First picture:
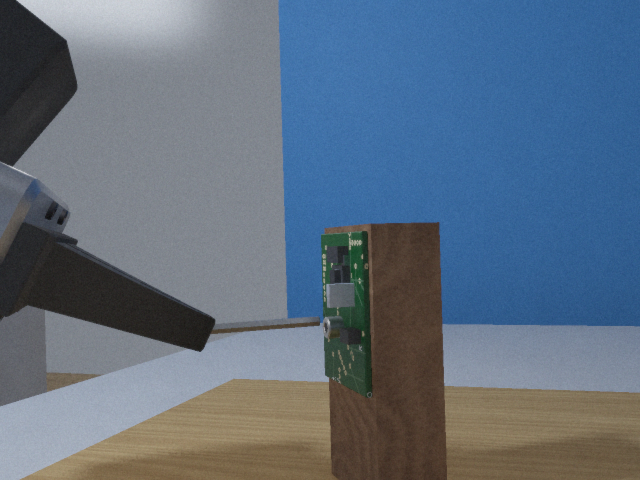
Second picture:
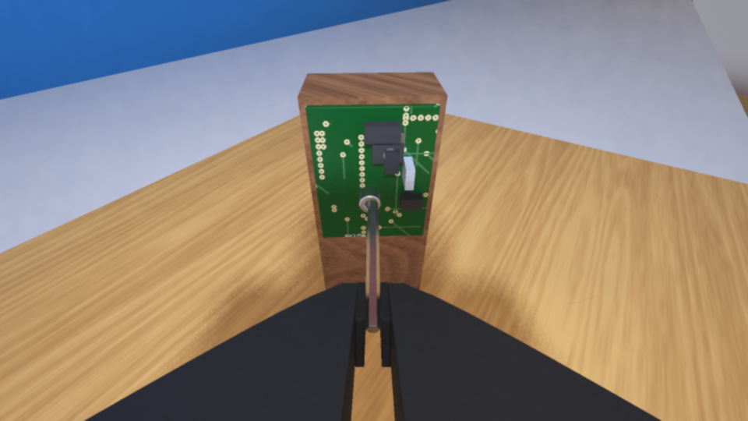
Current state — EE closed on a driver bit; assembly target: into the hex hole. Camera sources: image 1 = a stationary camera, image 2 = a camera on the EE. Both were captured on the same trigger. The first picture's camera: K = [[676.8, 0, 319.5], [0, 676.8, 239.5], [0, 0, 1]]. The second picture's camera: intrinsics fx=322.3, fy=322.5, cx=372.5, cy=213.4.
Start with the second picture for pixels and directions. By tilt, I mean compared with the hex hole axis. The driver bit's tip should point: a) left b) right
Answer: a
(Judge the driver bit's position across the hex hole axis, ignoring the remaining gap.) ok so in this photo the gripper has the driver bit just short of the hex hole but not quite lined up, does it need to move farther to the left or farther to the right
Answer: farther to the left
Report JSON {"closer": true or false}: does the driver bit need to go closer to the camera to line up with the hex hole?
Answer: {"closer": false}
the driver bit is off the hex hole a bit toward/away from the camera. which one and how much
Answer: toward, 2.4 mm
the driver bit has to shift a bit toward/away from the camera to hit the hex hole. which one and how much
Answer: away, 2.4 mm
